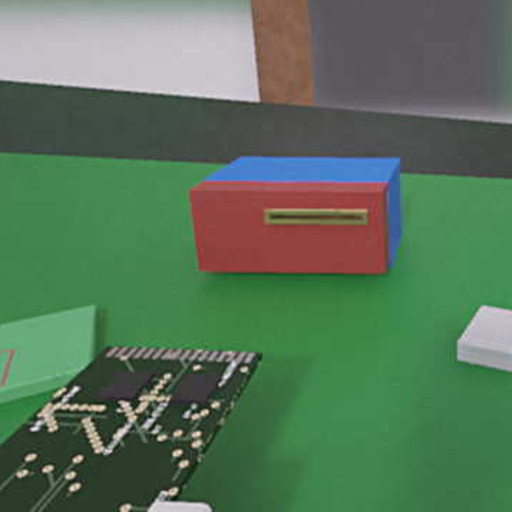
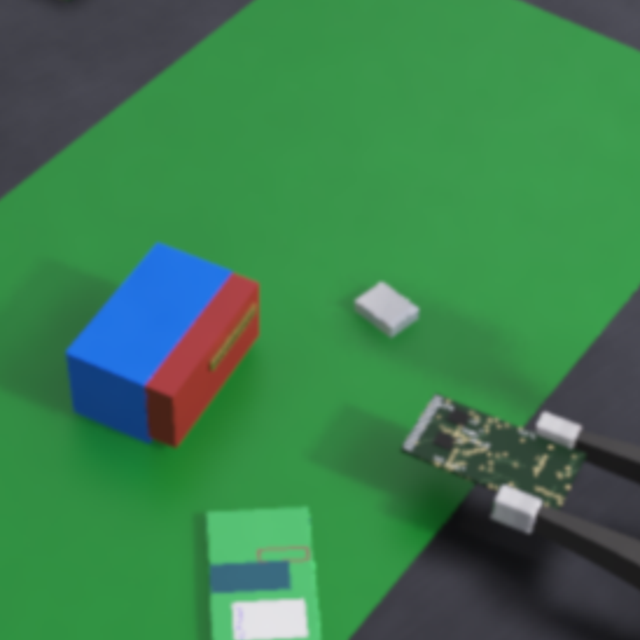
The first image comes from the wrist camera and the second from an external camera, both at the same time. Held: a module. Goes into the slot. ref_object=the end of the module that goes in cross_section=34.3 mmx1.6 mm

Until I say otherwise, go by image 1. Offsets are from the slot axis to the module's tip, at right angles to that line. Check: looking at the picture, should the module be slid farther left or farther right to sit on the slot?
Farther right

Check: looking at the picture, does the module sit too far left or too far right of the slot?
Too far left

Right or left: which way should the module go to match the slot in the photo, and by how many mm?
Right, 5.3 mm

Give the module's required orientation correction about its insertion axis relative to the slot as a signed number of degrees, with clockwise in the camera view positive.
-2°
